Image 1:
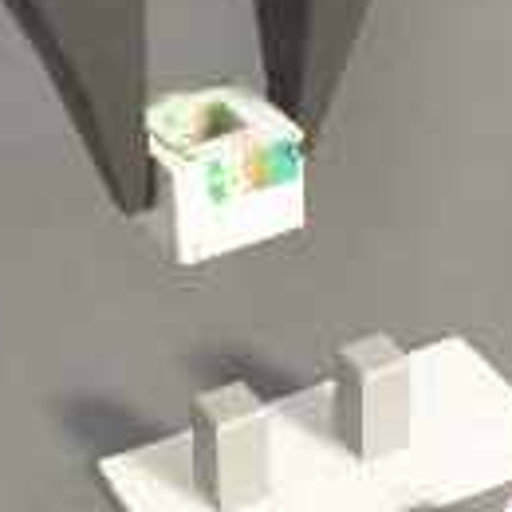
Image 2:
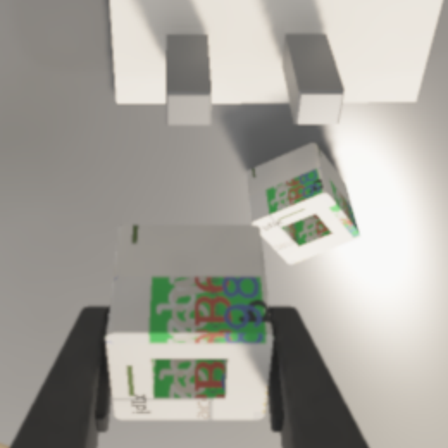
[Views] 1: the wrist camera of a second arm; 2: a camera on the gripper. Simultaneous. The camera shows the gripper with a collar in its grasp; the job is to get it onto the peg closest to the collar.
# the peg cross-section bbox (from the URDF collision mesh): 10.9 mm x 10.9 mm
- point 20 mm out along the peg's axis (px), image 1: (226, 316)
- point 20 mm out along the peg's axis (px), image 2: (190, 181)
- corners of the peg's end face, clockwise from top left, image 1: (195, 396), (240, 381), (264, 409), (218, 425)
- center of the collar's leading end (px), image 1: (212, 213)
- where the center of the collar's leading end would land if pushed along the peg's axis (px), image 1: (219, 395)
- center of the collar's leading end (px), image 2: (189, 268)
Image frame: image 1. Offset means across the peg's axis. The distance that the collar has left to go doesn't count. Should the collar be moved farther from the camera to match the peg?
No
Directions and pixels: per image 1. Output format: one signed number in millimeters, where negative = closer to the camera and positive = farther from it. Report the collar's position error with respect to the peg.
2.2
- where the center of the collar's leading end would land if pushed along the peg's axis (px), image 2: (185, 101)
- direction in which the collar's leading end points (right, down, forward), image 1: [0.08, 0.85, 0.52]
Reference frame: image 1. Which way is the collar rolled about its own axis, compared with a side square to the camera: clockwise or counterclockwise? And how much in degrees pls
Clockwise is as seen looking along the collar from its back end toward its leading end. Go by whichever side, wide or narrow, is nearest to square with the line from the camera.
counterclockwise, 25°
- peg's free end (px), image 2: (188, 110)
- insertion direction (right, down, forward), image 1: [0.05, 0.84, 0.54]
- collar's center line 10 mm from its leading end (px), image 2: (189, 324)
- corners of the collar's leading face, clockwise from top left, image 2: (118, 223), (260, 223), (253, 308), (125, 308)
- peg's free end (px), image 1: (229, 403)
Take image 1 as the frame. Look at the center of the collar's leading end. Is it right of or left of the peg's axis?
left
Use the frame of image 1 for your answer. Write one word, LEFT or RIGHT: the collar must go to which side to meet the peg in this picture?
RIGHT
